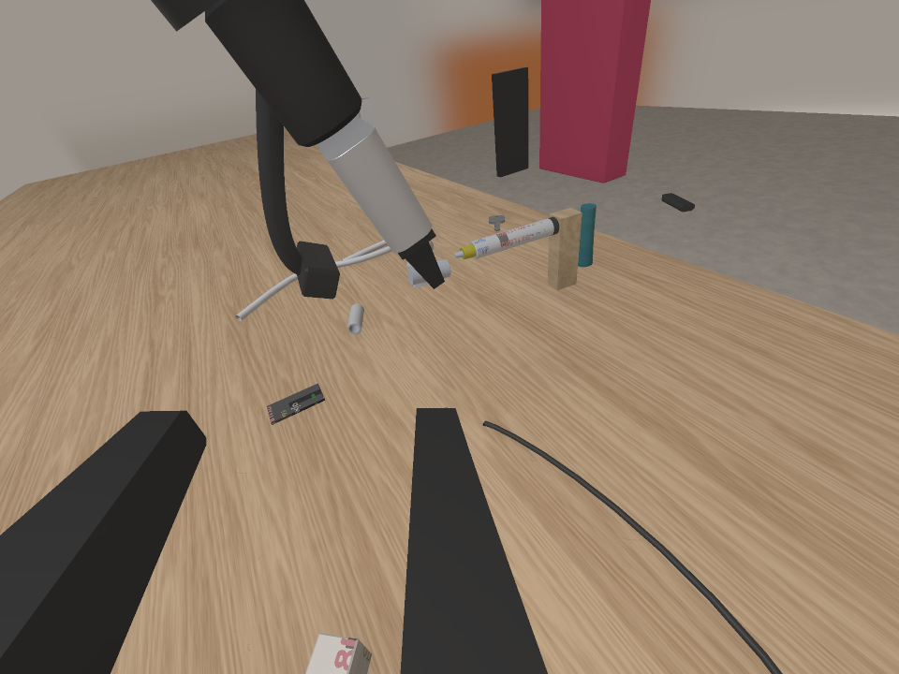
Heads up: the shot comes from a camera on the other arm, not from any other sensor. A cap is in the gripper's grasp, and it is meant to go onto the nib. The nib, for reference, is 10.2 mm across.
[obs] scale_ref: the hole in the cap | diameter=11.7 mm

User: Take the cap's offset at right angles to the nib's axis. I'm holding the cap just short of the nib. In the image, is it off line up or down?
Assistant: down
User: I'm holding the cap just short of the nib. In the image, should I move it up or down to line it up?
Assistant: up
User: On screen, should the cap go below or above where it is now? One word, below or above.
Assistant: above
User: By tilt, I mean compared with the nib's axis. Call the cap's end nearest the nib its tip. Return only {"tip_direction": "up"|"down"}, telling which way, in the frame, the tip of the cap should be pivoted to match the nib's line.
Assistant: {"tip_direction": "up"}
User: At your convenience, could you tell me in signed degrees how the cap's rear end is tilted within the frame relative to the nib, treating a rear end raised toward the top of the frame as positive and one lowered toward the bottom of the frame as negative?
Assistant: +5°
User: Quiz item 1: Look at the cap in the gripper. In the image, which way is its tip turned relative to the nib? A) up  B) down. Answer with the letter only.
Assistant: B
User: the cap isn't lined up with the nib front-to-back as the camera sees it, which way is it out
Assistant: back, away from the camera
